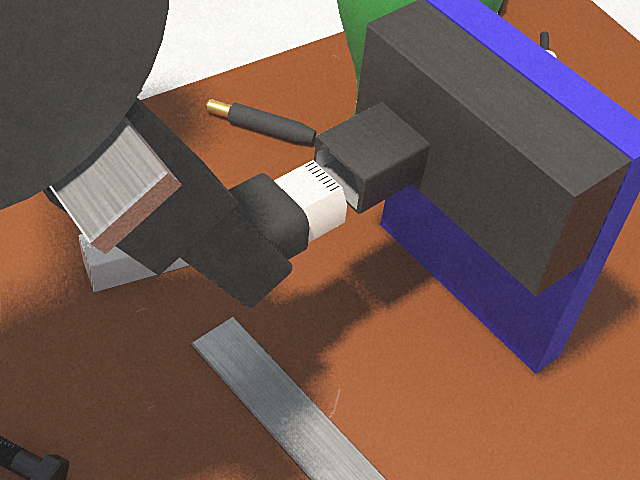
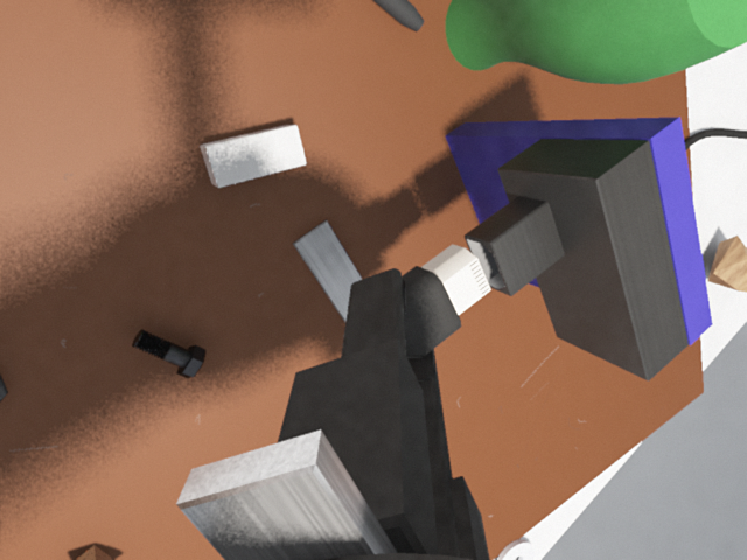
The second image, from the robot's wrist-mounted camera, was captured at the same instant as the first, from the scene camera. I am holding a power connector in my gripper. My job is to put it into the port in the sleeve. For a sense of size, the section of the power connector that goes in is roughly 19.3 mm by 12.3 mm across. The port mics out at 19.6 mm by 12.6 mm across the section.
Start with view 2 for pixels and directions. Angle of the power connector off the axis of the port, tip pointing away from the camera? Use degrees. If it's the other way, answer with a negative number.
1
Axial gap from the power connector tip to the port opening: 0.4 cm
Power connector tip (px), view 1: (326, 187)
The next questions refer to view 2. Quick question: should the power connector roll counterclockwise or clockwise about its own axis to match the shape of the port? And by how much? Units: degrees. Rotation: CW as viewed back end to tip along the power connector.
1° clockwise
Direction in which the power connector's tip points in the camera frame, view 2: [0.79, -0.57, 0.24]
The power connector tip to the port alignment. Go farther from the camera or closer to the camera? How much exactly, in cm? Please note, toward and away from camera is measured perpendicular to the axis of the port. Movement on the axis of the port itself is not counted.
0.3 cm closer
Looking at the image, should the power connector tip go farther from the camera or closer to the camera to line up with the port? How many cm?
0.3 cm closer
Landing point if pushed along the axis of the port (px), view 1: (336, 182)
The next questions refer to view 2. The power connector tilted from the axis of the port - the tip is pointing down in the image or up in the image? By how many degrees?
0°
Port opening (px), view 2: (487, 266)
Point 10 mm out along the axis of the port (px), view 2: (465, 282)
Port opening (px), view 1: (337, 175)
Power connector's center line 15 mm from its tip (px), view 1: (286, 209)
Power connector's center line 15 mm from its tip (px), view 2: (440, 294)
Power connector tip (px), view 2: (473, 269)
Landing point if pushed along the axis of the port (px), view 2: (481, 263)
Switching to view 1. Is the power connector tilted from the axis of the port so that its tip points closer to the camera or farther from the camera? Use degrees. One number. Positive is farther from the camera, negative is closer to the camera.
1
